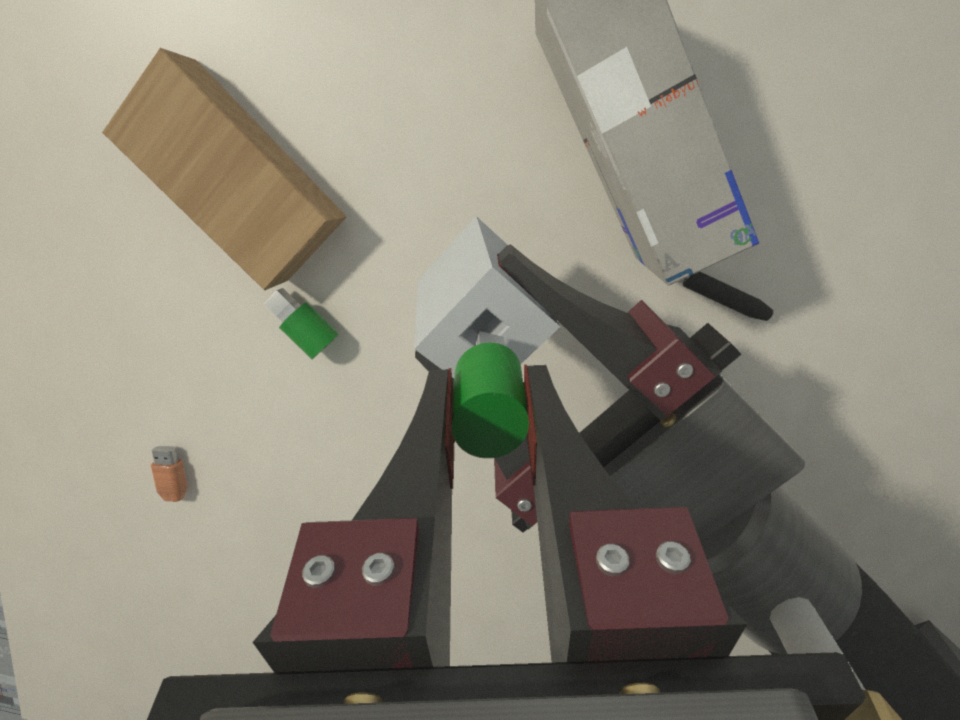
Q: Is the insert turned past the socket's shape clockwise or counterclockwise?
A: counterclockwise

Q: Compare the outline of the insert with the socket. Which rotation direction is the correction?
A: Clockwise

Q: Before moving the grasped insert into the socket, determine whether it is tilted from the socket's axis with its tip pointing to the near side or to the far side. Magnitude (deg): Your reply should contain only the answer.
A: 2.2° to the near side

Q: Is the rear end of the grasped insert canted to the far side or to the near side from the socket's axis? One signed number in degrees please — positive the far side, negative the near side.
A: 2.2

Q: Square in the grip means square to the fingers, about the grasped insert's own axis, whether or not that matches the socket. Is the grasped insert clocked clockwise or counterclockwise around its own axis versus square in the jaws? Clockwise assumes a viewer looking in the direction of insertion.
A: clockwise

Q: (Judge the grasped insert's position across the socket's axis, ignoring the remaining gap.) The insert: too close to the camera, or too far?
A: Too far

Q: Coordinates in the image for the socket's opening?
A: (484,331)

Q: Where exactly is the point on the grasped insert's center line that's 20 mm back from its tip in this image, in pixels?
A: (488,391)

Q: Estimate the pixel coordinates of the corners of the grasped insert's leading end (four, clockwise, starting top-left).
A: (479,331), (503,336), (493,364), (471,359)

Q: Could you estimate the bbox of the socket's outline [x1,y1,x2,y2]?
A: [460, 309, 507, 352]

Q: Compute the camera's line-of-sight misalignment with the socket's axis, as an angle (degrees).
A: 25.7

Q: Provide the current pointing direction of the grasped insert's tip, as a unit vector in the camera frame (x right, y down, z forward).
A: [-0.01, -0.52, 0.85]

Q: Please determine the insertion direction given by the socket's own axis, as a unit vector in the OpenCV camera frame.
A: [-0.08, -0.47, 0.88]

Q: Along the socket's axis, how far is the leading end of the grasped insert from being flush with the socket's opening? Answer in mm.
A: 6.0 mm

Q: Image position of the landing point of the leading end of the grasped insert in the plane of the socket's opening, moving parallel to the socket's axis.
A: (485,338)

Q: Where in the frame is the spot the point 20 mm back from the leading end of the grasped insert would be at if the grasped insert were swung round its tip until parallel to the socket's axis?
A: (494,387)
